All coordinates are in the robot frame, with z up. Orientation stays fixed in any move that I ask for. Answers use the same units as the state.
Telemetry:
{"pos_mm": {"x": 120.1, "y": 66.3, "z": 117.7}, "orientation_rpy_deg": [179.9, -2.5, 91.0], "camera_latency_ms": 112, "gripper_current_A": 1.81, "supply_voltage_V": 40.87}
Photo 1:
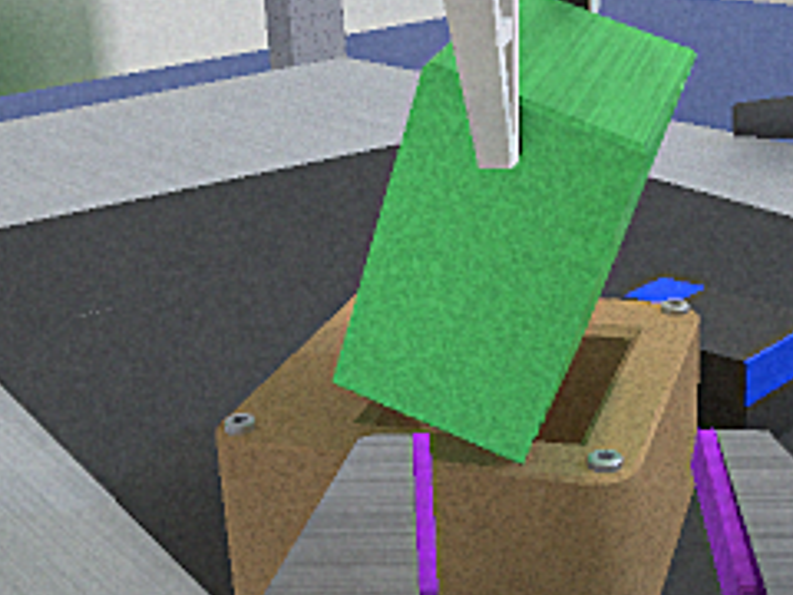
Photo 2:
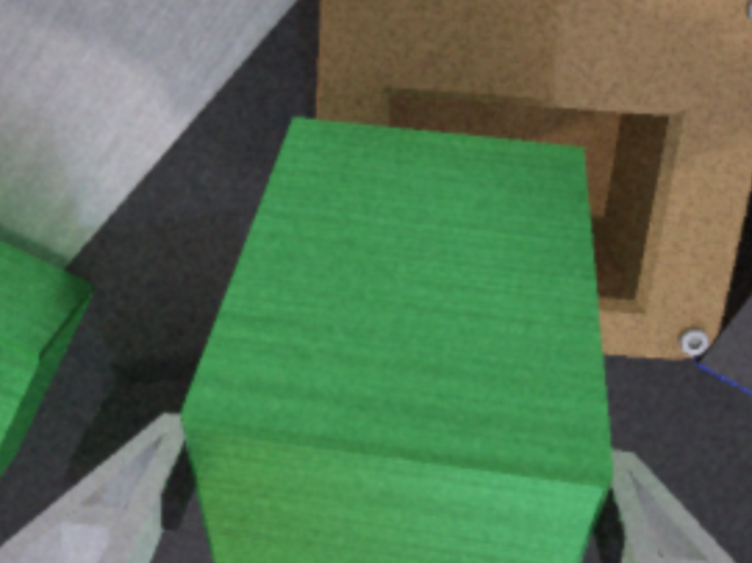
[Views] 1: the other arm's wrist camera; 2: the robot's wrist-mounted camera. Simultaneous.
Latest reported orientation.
[179.9, -2.5, 91.0]
